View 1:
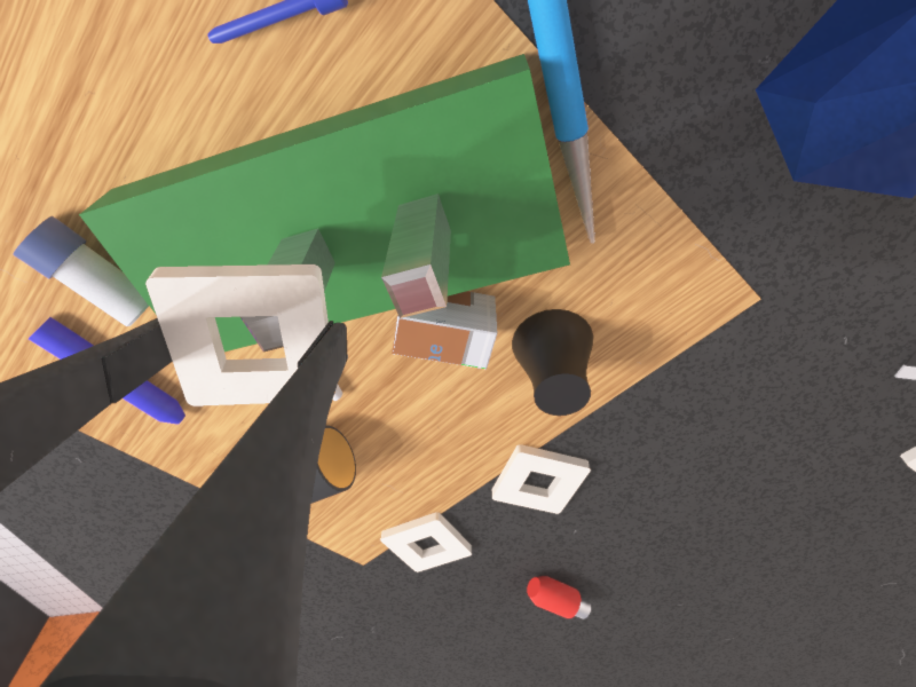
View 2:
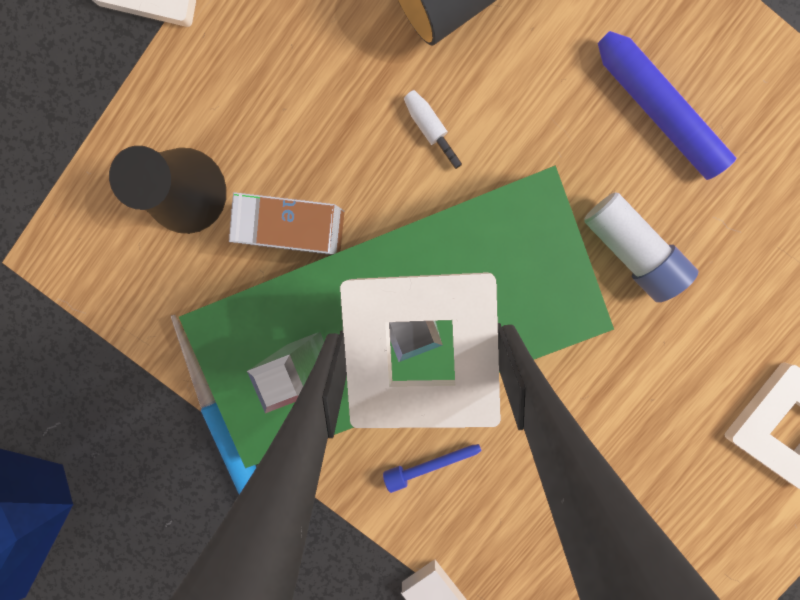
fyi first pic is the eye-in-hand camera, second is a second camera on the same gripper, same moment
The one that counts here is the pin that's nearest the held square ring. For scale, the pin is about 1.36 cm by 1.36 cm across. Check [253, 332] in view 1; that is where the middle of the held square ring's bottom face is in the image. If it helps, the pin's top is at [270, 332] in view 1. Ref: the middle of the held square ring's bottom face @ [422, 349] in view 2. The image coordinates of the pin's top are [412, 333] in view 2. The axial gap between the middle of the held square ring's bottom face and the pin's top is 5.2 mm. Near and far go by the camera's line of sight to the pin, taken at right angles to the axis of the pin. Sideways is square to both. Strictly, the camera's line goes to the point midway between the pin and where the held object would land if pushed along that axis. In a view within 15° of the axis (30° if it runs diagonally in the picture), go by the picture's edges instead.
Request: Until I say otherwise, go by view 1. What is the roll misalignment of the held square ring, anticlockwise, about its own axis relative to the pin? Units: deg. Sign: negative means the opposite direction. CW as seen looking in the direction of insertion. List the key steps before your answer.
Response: Across its leading end, its midline runs from [174, 334] to [329, 330]
Matched to the pin, that would run from [185, 353] to [322, 310]
So it's rolled about 19° clockwise
Final answer: -19
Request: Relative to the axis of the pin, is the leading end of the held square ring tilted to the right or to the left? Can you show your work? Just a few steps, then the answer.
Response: Leading end at [253, 332]
10 mm back along its center line: [245, 354]
If it were straight, that would be at [241, 355]
The difference has a component of 2.9 px to the right
At about 4.19 px/mm, that's 2.9 / 4.19 = 0.7 mm
Its back end leans asin(0.7 / 10) = 4° that way, so its leading end points to the left
Final answer: Left
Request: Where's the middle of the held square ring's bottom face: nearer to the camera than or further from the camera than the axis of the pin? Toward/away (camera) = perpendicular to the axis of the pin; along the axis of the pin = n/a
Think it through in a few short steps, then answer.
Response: Leading end at [253, 332], pin at [270, 332]
Gap along the axis ≈ 5.2 mm
Pushed straight on, it lands at [258, 321]
Its miss has a component of 5.6 px nearer to the camera
Scale that way ≈ 2.79 px/mm
Offset = 5.6 / 2.79 = 2.0 mm
Final answer: Nearer
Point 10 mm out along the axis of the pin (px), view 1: [260, 355]
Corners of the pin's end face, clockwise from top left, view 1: [246, 323], [278, 315], [294, 342], [264, 349]
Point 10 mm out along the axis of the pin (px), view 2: [411, 338]
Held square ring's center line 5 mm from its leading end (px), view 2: [420, 353]
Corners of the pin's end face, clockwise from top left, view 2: [390, 323], [421, 311], [434, 342], [402, 354]
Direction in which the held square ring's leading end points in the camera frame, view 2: [0.12, -0.14, 0.98]
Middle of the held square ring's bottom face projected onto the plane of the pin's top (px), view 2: [422, 345]
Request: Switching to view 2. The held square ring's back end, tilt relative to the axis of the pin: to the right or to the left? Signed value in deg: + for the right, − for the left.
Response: -6
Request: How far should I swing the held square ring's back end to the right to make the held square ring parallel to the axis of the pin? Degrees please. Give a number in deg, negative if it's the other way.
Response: 6
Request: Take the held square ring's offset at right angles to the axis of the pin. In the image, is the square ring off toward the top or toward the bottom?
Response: Bottom
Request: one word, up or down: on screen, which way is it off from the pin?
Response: down
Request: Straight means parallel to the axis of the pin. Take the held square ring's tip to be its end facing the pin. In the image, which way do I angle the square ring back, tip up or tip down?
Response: Tip down
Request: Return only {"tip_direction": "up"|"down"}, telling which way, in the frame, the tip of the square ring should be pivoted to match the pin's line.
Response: {"tip_direction": "down"}
